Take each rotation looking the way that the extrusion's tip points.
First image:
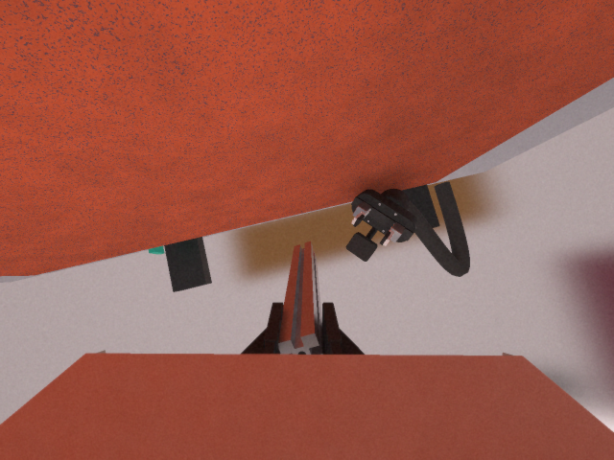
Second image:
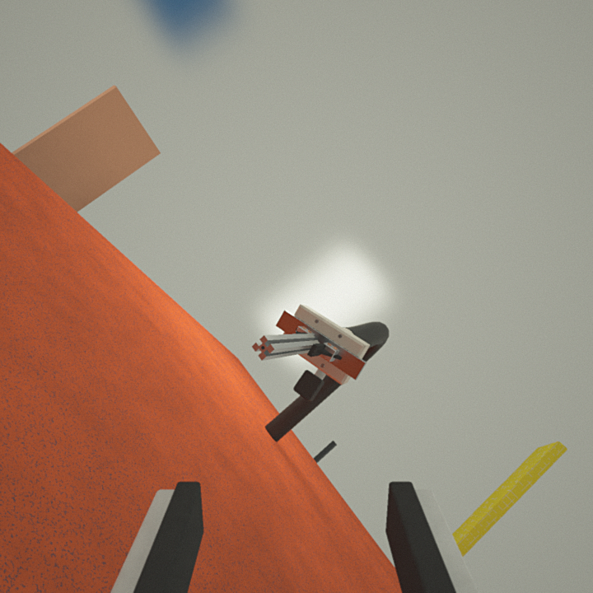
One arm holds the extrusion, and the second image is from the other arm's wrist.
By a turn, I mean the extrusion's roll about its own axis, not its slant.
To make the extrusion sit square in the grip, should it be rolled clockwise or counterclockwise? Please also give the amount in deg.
Clockwise, 19°
